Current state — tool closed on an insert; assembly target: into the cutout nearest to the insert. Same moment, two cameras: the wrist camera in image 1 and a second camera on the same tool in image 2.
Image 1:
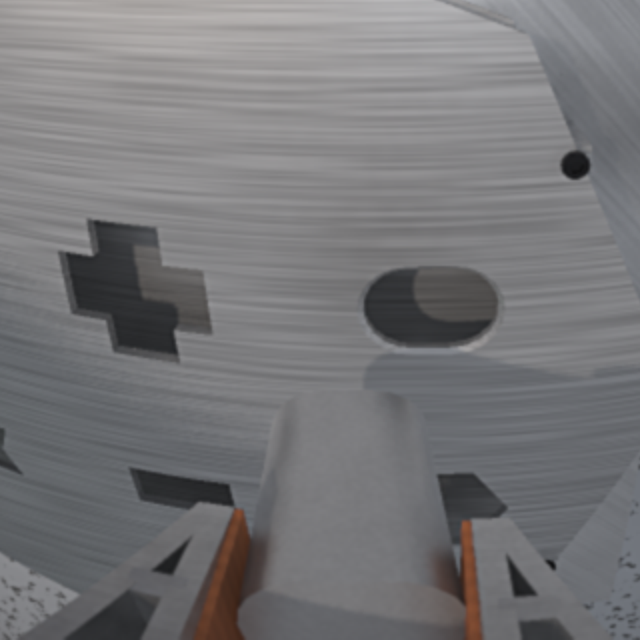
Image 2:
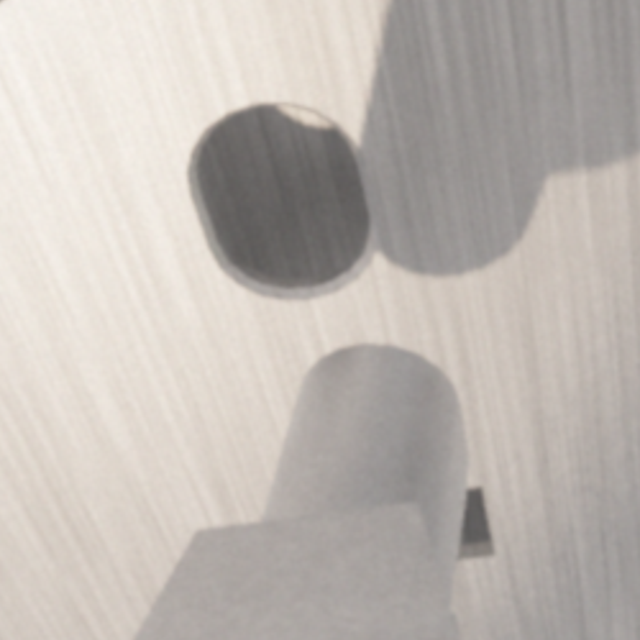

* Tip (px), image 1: (349, 434)
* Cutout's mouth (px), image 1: (431, 312)
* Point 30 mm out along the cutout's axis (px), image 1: (434, 425)
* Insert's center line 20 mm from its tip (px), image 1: (350, 519)
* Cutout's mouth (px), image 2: (284, 208)
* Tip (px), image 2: (384, 435)
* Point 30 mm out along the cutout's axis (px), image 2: (271, 408)
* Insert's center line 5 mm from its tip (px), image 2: (377, 468)
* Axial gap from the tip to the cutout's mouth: 23.0 mm
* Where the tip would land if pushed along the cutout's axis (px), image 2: (382, 286)
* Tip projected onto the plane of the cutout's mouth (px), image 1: (361, 350)
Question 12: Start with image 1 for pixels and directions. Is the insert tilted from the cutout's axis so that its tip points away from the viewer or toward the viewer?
Away
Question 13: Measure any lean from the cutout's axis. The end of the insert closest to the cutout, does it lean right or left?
It leans left.
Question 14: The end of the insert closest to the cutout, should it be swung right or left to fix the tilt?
It should be swung right.
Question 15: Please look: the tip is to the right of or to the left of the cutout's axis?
Left
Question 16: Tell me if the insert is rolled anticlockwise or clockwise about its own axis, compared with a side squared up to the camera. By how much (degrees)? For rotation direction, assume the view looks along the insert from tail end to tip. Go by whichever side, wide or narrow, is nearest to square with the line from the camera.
Anticlockwise, 3 degrees
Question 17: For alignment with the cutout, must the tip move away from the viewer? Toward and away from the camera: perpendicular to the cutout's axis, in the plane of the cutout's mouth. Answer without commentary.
No
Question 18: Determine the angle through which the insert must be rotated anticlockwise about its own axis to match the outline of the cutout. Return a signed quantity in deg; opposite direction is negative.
1
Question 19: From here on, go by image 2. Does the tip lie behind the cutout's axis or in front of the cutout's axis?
Behind
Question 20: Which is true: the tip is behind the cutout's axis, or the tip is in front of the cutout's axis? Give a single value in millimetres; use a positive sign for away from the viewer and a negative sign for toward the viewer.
9.9
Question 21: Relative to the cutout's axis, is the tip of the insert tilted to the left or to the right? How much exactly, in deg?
Right, 8 degrees
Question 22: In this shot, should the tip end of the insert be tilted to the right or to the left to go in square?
It should be tilted to the left.
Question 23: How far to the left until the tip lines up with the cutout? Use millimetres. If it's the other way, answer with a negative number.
10.7
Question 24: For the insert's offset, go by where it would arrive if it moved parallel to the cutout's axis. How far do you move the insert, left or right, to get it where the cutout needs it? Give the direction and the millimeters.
10.7 mm left
